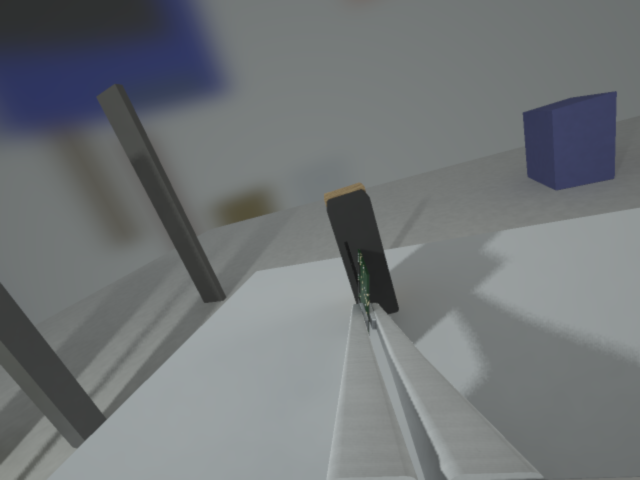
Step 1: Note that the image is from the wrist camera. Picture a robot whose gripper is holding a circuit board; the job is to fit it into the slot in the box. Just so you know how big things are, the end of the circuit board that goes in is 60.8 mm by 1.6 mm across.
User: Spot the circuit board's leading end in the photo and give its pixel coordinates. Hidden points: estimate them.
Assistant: (359, 285)

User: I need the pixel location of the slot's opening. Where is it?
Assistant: (356, 277)

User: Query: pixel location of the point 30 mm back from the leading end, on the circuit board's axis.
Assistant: (364, 305)

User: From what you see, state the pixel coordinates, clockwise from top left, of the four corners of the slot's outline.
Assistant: (344, 242), (347, 241), (368, 309), (365, 310)

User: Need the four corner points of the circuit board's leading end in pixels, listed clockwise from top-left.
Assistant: (357, 250), (359, 250), (360, 318), (358, 318)

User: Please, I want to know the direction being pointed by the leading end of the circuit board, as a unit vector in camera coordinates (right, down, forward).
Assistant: [0.05, -0.28, 0.96]

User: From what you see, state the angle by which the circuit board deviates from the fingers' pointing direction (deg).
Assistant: 2.1°

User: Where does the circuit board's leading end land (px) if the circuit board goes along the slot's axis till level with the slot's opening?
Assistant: (359, 284)

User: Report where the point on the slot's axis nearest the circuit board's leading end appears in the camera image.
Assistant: (357, 278)

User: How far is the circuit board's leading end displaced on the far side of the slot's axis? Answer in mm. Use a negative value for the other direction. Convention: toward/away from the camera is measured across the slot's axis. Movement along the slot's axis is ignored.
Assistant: 6.7

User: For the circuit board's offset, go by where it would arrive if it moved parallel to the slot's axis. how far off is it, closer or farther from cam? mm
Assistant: farther, 6.7 mm

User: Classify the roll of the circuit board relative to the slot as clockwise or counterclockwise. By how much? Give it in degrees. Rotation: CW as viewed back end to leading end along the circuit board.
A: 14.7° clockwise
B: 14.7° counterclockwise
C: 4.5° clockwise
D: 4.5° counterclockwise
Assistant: A

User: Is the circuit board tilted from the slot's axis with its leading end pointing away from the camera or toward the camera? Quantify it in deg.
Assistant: away, 2.7°

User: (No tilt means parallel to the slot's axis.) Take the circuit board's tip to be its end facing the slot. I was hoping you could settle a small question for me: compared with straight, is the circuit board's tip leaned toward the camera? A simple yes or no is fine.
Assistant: No
